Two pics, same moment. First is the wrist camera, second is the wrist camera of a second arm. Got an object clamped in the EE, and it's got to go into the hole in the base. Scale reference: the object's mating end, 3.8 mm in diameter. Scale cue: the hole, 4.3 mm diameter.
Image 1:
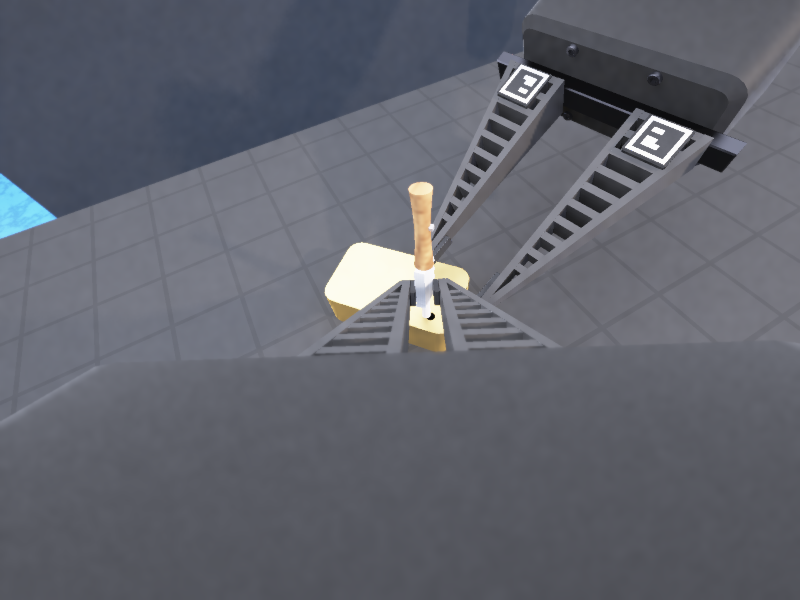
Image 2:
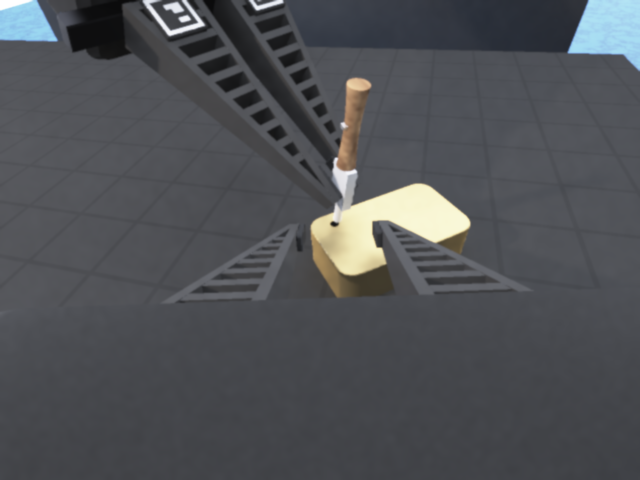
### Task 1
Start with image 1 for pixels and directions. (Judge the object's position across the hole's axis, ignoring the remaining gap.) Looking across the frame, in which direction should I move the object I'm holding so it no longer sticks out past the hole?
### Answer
To the right.
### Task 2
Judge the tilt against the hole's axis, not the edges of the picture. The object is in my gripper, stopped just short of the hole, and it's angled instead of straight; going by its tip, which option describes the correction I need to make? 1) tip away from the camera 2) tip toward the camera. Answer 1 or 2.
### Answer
1
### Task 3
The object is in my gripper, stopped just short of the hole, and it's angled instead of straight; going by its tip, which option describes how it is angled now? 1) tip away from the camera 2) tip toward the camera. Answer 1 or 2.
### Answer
2
